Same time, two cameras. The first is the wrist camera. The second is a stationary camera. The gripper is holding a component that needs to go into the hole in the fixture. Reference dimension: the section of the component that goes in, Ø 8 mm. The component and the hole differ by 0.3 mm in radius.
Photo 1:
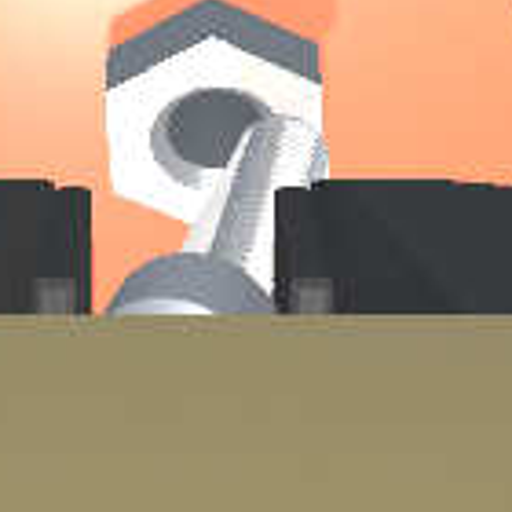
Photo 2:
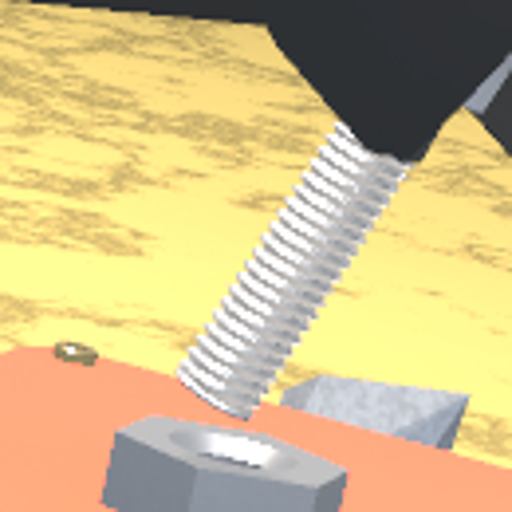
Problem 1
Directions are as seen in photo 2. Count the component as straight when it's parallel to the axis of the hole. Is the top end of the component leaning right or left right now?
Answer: Right
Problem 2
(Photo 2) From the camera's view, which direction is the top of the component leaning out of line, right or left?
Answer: Right
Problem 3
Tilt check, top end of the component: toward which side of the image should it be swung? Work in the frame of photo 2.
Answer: Left
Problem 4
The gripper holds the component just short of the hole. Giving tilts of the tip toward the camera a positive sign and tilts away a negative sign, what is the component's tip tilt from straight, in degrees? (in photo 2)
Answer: -1.6°
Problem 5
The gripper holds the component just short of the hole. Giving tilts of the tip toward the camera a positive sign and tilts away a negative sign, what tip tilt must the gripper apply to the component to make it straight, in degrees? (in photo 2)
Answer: +1.6°
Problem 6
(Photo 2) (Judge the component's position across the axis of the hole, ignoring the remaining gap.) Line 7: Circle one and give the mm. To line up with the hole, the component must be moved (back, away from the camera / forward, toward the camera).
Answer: Back, away from the camera, 5.5 mm
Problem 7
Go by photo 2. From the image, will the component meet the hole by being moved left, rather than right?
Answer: No
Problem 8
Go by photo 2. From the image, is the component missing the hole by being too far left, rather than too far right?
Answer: Yes
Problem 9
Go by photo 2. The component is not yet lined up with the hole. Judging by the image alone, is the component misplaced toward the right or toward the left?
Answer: Toward the left
